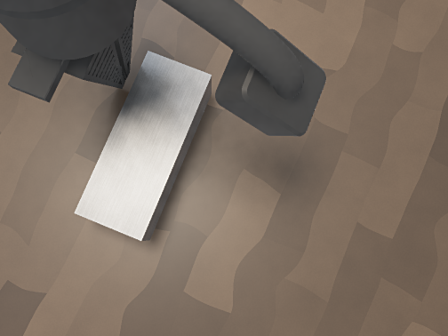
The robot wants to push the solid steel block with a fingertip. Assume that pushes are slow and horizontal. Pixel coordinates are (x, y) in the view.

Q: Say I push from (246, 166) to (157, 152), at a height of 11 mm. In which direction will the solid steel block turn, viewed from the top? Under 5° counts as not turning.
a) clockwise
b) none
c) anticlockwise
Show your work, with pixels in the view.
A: In the view, it goes mostly left.
The center of mass is at (148, 148).
The push's line passes through the center of mass.
Pushing left, through the center of mass, slides it with almost no turn.
Answer: b
